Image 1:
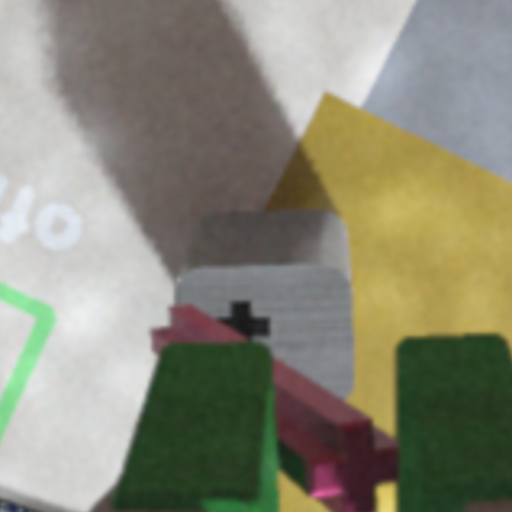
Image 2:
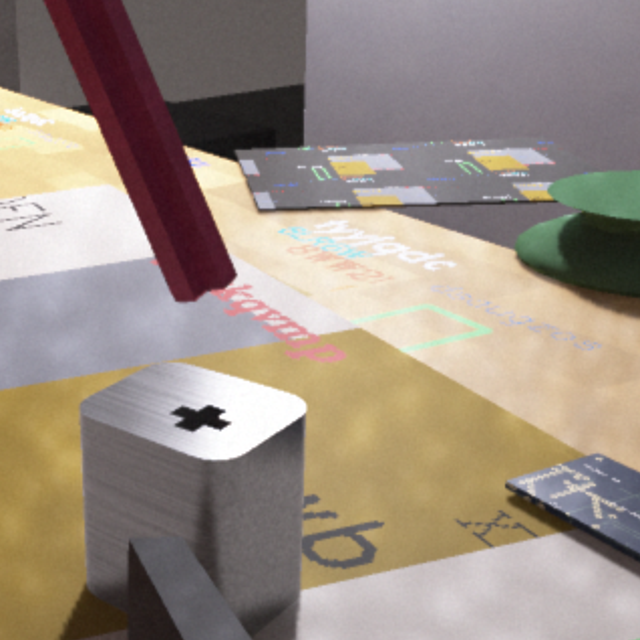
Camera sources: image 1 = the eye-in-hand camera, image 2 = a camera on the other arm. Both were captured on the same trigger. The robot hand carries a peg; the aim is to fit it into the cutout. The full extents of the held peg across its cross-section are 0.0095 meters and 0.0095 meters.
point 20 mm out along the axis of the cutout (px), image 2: (200, 298)
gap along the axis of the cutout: 25.6 mm
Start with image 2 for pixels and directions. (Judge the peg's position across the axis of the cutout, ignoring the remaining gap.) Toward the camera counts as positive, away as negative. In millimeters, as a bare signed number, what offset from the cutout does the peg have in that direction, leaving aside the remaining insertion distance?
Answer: 11.2
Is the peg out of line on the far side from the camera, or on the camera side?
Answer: On the camera side, 11.2 mm.
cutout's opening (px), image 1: (241, 327)
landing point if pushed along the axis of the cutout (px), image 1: (197, 279)
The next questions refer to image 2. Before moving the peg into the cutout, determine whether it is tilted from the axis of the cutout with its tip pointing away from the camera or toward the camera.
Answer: toward
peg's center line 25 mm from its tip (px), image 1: (221, 367)
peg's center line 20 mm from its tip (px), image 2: (149, 158)
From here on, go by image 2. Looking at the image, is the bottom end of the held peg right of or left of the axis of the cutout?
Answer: right
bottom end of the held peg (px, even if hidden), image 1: (181, 335)
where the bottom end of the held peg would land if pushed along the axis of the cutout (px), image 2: (205, 452)
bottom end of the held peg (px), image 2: (205, 288)
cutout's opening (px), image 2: (201, 418)
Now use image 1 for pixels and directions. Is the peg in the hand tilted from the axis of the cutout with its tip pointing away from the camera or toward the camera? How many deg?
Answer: 16° away
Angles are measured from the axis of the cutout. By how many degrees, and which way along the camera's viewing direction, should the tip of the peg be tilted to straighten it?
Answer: 16° toward the camera
